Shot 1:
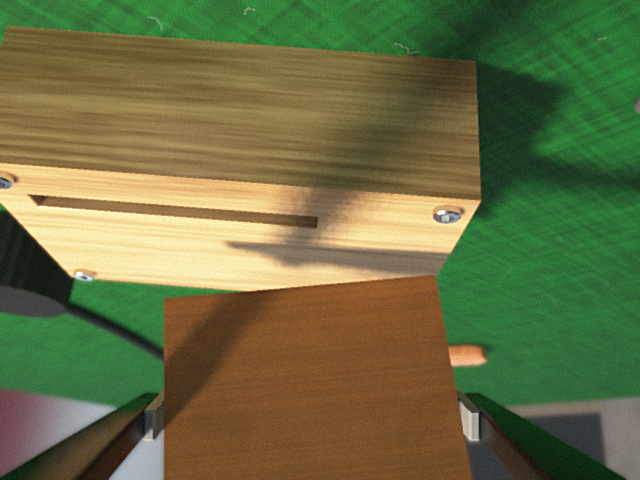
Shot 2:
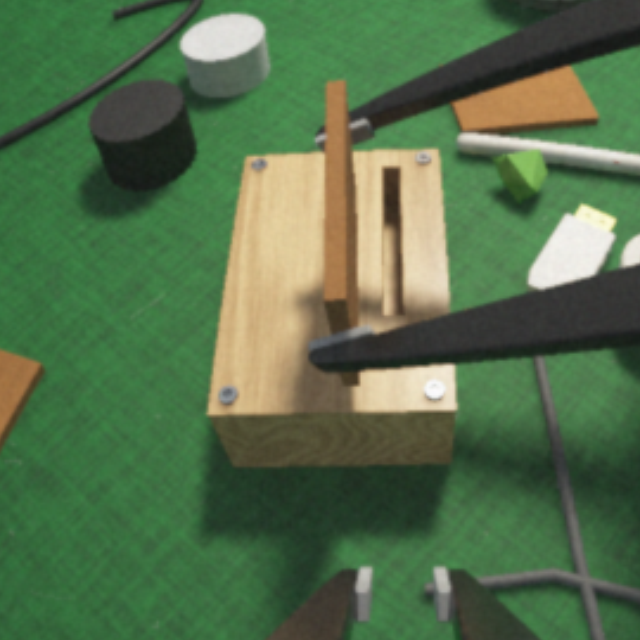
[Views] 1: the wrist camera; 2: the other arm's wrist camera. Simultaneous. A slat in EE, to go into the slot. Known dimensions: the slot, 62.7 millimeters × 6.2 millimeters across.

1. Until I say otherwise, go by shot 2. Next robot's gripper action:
Tilt the slat's back end 10 degrees to the far side, pivoting on its leading end. Shift the slat 13.3 mm right and 28.0 mm to the far side. Then guide it straight in.
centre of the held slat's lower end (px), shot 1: [300, 289]
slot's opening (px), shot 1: [174, 212]
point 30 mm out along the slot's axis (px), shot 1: [150, 346]
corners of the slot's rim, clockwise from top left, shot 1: [27, 194], [317, 217], [316, 229], [38, 207]
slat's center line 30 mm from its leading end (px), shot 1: [313, 425]
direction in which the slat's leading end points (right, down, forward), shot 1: [-0.09, -0.91, 0.41]
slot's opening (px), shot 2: [392, 234]
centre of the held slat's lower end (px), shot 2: [350, 284]
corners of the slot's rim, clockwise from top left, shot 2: [382, 166], [400, 166], [403, 314], [382, 315]
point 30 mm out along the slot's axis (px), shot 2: [389, 163]
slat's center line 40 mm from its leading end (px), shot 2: [338, 201]
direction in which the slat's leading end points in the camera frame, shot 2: [0.01, 0.37, 0.93]
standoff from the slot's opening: 11.5 mm
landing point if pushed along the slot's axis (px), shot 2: [353, 308]
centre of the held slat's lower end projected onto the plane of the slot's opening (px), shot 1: [304, 243]
